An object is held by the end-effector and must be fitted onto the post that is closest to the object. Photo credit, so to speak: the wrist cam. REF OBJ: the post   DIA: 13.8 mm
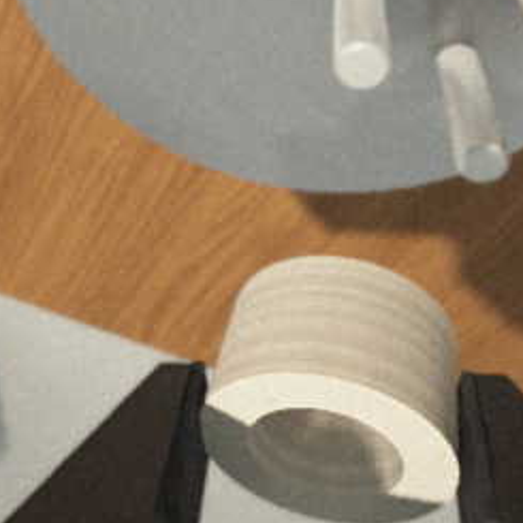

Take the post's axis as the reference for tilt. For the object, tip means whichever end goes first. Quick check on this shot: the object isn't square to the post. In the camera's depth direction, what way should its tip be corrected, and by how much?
Toward the camera, 3°
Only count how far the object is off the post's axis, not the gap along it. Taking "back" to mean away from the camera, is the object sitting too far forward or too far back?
too far back
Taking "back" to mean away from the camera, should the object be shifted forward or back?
forward
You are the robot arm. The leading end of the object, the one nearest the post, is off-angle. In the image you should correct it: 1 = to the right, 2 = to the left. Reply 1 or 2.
2
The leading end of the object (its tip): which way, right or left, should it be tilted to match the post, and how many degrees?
Left, 8°
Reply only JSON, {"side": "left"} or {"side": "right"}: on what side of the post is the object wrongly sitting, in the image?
{"side": "left"}
